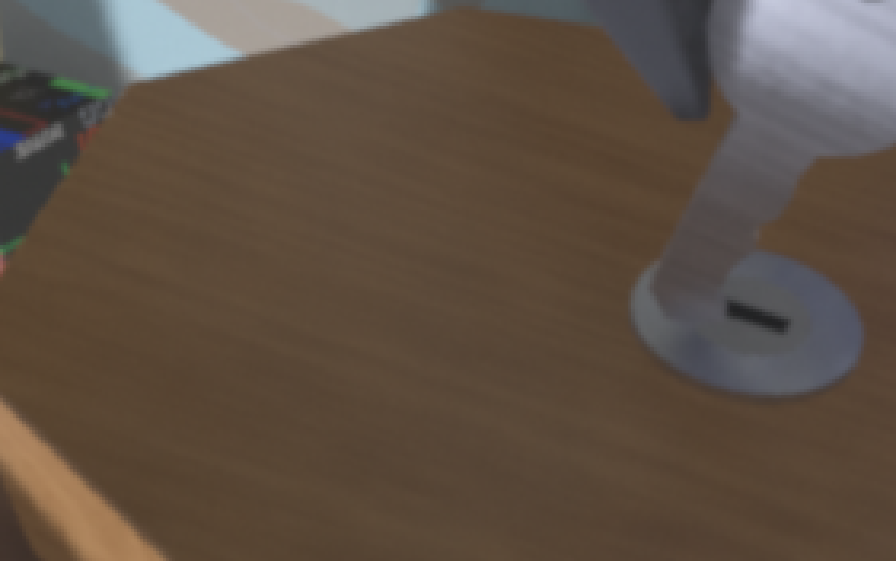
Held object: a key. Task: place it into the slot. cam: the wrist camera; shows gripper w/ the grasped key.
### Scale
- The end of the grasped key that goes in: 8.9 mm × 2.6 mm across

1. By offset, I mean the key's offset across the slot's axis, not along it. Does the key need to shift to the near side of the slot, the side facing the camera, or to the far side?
far
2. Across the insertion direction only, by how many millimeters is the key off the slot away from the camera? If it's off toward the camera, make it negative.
-5.2 mm
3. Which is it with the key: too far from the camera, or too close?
Too close to the camera, 5.2 mm.
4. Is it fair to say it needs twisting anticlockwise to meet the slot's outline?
No
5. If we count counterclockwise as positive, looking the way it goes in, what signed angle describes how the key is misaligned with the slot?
13°
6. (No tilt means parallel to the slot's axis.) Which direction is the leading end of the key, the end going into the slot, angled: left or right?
left
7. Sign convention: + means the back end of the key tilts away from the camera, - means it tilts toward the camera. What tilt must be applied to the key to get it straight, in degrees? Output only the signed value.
+3
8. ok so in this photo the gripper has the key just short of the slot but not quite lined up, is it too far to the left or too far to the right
too far to the left
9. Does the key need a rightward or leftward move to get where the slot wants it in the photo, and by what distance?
Rightward, 7.9 mm
